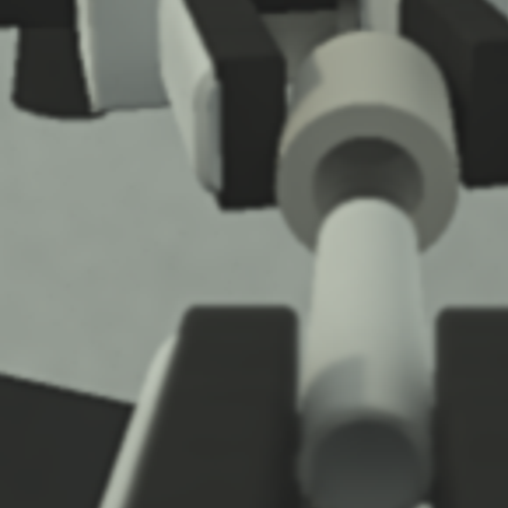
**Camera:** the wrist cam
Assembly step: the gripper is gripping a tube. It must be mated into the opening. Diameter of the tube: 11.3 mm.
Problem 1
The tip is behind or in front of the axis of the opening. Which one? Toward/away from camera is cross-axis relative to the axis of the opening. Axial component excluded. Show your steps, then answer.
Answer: Tip at [367, 246], opening at [367, 188]
Gap along the axis ≈ 20.2 mm
Pushed straight in, it lands at [368, 173]
Its miss has a component of 15.3 px toward the viewer
Scale that way ≈ 7.13 px/mm
Offset = 15.3 / 7.13 = 2.1 mm
So: In front
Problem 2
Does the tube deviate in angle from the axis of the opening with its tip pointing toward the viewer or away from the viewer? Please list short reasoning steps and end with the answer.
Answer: Tip at [367, 246]
30 mm back along its center line: [366, 364]
If it were straight, that would be at [366, 394]
The difference has a component of 28.8 px toward the viewer
At about 9.22 px/mm, that's 28.8 / 9.22 = 3.1 mm
Its rear end leans asin(3.1 / 30) = 6° that way, so its tip points away from the viewer
So: Away
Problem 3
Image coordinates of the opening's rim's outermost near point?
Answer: [368, 135]
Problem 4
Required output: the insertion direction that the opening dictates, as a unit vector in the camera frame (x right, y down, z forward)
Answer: [0.00, -0.39, 0.92]
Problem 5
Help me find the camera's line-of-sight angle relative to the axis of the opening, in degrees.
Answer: 25
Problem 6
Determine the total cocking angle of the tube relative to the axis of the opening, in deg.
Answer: 6
